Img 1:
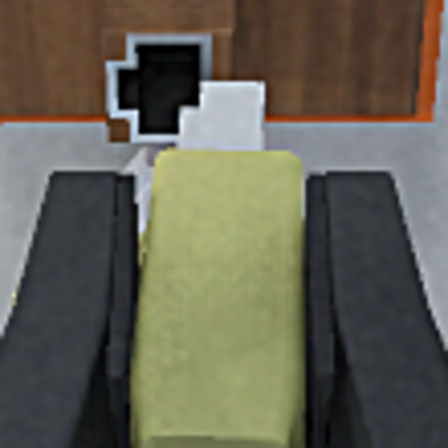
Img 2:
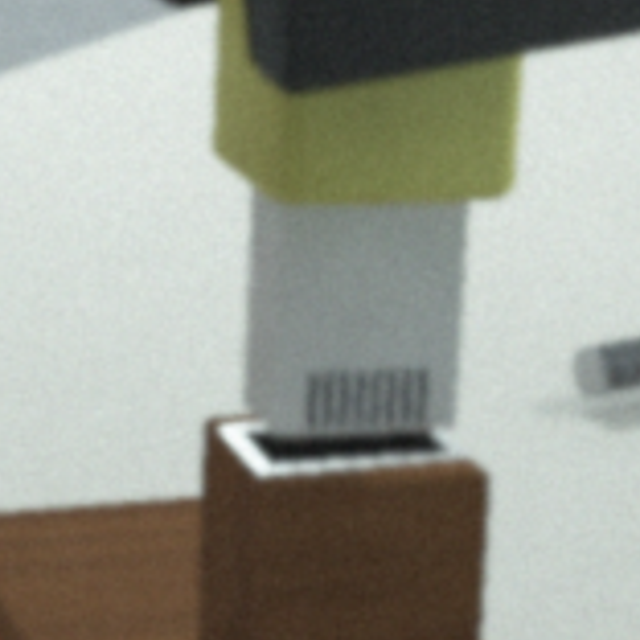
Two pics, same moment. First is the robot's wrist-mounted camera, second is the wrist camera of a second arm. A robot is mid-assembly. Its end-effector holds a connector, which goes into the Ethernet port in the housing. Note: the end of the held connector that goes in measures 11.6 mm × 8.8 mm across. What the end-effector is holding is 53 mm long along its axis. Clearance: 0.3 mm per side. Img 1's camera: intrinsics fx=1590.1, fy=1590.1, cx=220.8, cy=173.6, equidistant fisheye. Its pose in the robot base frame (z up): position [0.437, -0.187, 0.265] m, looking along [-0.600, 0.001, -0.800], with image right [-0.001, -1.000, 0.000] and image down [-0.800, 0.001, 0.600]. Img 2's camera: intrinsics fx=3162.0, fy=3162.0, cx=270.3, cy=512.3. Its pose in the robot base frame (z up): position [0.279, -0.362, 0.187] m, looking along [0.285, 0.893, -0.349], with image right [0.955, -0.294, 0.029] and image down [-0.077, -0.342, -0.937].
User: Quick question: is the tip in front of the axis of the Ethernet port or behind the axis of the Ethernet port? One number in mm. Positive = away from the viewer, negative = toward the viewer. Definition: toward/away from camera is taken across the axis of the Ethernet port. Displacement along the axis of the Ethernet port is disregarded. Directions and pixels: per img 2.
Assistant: -7.2
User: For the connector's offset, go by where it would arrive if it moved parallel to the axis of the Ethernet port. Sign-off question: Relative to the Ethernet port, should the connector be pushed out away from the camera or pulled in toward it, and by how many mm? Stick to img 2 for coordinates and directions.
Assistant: Out away from the camera, 7.2 mm
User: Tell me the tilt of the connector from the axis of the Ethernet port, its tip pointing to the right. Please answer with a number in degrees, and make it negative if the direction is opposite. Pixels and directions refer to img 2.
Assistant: -1
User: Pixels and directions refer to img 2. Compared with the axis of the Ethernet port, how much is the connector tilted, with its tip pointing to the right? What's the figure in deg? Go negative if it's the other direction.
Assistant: -1
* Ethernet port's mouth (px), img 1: [169, 88]
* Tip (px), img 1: [232, 126]
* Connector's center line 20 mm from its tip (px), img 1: [226, 240]
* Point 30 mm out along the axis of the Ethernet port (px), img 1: [161, 267]
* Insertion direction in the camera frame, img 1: [0.00, -0.60, 0.80]
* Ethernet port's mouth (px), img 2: [344, 442]
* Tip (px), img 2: [348, 418]
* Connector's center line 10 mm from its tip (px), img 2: [356, 260]
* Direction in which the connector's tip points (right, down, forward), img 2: [-0.04, 0.95, 0.31]
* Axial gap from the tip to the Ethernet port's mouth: 4.0 mm
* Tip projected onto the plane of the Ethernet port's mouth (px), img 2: [345, 480]
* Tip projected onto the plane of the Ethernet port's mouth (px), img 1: [232, 105]
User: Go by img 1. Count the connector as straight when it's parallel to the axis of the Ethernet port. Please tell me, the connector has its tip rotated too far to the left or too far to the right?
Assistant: Too far to the right.
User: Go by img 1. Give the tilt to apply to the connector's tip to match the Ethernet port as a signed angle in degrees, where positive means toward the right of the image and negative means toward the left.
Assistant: -2°
